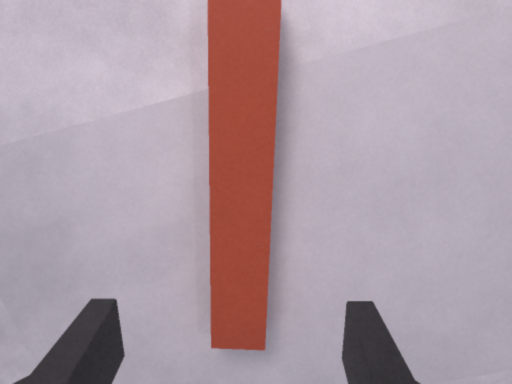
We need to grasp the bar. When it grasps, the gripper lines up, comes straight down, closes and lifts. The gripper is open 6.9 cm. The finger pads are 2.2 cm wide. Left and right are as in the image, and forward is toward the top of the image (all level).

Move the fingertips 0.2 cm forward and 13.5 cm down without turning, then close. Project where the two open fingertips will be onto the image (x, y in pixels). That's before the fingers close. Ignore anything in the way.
[194, 183] and [304, 184]

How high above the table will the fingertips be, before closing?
1.6 cm

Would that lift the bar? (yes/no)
yes

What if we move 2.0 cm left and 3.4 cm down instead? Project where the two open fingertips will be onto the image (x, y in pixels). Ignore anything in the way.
[100, 270] and [276, 271]

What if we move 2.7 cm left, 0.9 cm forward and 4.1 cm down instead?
[86, 241] and [258, 242]
